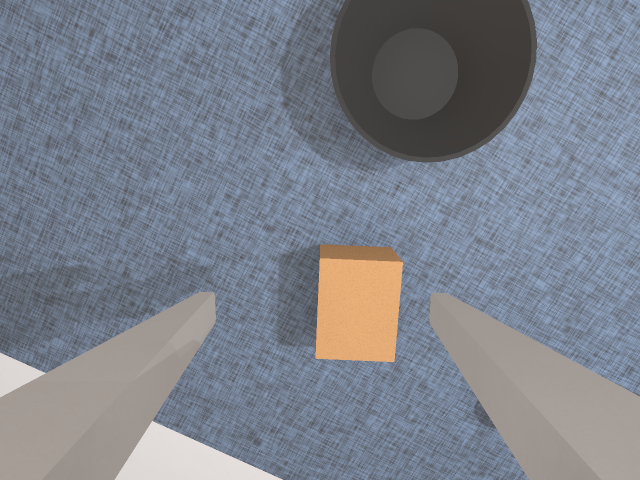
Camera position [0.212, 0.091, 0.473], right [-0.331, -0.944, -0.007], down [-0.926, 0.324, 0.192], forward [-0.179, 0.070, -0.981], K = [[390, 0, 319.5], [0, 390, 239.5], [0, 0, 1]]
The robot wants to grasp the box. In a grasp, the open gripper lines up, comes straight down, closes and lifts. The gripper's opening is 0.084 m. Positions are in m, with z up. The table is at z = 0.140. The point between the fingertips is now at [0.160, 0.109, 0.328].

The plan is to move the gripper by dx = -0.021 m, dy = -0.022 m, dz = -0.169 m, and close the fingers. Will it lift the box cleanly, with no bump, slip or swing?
Yes

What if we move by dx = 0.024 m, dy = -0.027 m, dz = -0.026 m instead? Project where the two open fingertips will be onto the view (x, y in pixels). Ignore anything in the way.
[267, 217] and [457, 217]

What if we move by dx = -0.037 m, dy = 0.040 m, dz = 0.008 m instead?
[151, 428] and [363, 429]

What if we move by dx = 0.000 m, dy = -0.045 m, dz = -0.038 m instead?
[322, 248] and [498, 249]

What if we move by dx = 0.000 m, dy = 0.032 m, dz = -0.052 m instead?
[186, 289] and [345, 290]

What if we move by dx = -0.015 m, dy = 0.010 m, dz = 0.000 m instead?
[205, 347] and [415, 348]

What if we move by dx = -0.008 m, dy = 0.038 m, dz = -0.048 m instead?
[178, 309] and [338, 310]

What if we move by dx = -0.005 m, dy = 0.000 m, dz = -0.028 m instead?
[235, 294] and [416, 295]

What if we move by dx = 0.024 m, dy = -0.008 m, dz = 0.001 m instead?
[210, 244] and [432, 245]
